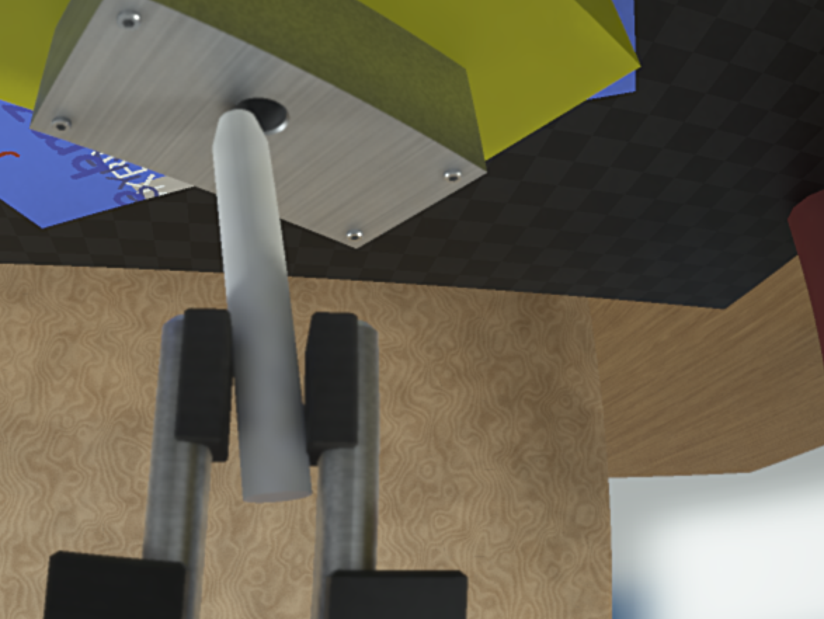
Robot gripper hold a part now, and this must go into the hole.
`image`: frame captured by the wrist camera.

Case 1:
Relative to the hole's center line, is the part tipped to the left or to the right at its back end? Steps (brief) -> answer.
Tip at (237, 121)
50 mm back along its center line: (265, 370)
If it were straight, that would be at (224, 371)
The difference has a component of 41.4 px to the right
At about 6.35 px/mm, that's 41.4 / 6.35 = 6.5 mm
Its back end leans asin(6.5 / 50) = 7° that way, so its tip points to the left
So: right
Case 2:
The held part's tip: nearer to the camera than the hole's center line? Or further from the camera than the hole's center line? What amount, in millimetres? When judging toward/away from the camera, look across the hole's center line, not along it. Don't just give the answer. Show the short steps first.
Tip at (237, 121), hole at (259, 117)
Gap along the axis ≈ 2.2 mm
Pushed straight in, it lands at (237, 112)
Its miss has a component of 3.8 px nearer to the camera
Scale that way ≈ 3.28 px/mm
Offset = 3.8 / 3.28 = 1.2 mm
So: 1.2 mm nearer
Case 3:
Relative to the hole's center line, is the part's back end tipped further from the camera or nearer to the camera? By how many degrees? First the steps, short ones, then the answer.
If it were straight, the part would be seen about 51° from end-on
It's seen about 50° from end-on
Its back end leans 51 - 50 = 1° nearer to the camera, so its tip points further from the camera
So: 1 deg nearer
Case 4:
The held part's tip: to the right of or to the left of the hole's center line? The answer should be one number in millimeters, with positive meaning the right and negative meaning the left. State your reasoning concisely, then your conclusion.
Tip at (237, 121), hole at (259, 117)
Gap along the axis ≈ 2.2 mm
Pushed straight in, it lands at (237, 112)
Its miss has a component of 22.0 px to the left
Scale that way ≈ 5.17 px/mm
Offset = 22.0 / 5.17 = 4.3 mm
So: -4.3
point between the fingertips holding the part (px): (270, 331)
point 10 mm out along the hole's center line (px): (258, 158)
